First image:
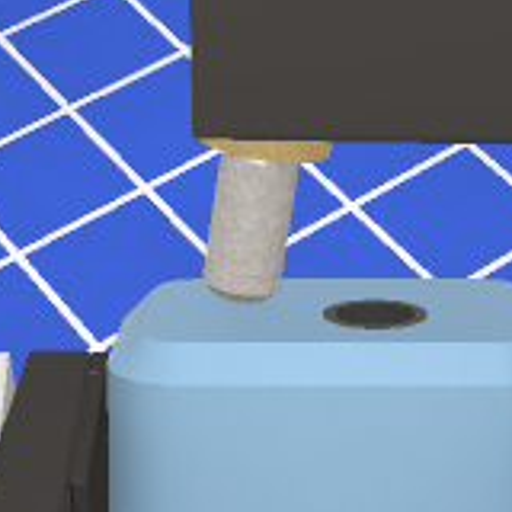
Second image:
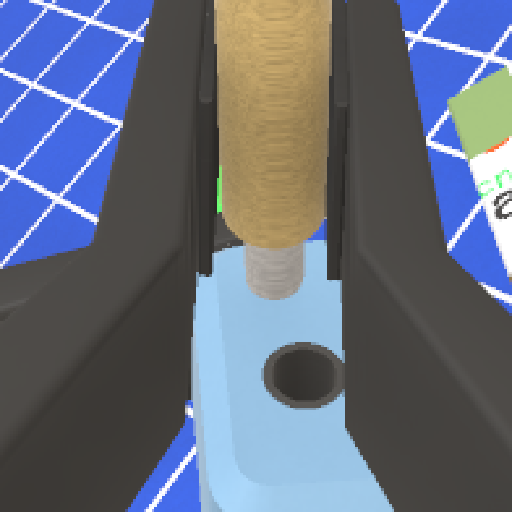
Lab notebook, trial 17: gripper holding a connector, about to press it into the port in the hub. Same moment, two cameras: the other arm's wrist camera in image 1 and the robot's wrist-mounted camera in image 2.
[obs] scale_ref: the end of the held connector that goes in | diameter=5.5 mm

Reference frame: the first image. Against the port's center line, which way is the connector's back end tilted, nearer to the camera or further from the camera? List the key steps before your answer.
If it were straight, the connector would be seen about 75° from end-on
It's seen about 72° from end-on
Its back end leans 75 - 72 = 3° nearer to the camera, so its leading end points further from the camera
=> Nearer

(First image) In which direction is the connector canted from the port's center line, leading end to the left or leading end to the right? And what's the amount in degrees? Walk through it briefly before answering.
Leading end at (239, 293)
10 mm back along its center line: (260, 157)
If it were straight, that would be at (238, 154)
The difference has a component of 22.4 px to the right
At about 14.34 px/mm, that's 22.4 / 14.34 = 1.6 mm
Its back end leans asin(1.6 / 10) = 9° that way, so its leading end points to the left
=> Left, 9°

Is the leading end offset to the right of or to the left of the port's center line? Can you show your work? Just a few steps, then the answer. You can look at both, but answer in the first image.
Leading end at (239, 293), port at (375, 314)
Gap along the axis ≈ 2.0 mm
Pushed straight in, it lands at (239, 321)
Its miss has a component of 135.8 px to the left
Scale that way ≈ 14.08 px/mm
Offset = 135.8 / 14.08 = 9.6 mm
=> Left

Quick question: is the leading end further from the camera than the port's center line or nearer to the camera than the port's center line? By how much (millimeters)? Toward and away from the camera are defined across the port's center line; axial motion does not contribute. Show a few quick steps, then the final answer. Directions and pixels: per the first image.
The first image: leading end at (239, 293), port at (375, 314)
The second image: leading end at (274, 280), port at (304, 375)
Let g be the gap along the axis, d the offset away from the first image's camera, and s the offset to the right in the first image
s ≈ -9.6 mm
In the first image it looks 1.4 mm out along the axis: 0.96 g + 0.27 d + 0.01 s = 1.4
In the second image it looks -3.2 mm across the axis (right is positive): 0.99 d + 0.17 s = -3.2
Solving: g = 2.0 mm, d = -1.6 mm
=> Nearer, 1.6 mm

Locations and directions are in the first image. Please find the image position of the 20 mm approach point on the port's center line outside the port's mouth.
(375, 37)

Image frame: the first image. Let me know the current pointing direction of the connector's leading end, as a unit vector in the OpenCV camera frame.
[-0.16, 0.97, 0.16]

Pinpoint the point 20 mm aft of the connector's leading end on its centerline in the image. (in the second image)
(273, 138)

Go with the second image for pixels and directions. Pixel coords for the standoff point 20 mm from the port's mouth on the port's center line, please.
(311, 203)

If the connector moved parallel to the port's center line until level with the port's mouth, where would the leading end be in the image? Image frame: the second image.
(273, 295)

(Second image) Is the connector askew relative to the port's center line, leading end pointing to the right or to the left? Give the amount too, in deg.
Right, 1°

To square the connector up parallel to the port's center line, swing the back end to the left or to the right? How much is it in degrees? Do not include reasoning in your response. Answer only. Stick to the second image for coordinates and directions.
Right, 1°

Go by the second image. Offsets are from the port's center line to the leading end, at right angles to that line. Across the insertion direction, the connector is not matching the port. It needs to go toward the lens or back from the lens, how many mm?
Toward the lens, 9.3 mm.

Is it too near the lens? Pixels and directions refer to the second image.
No
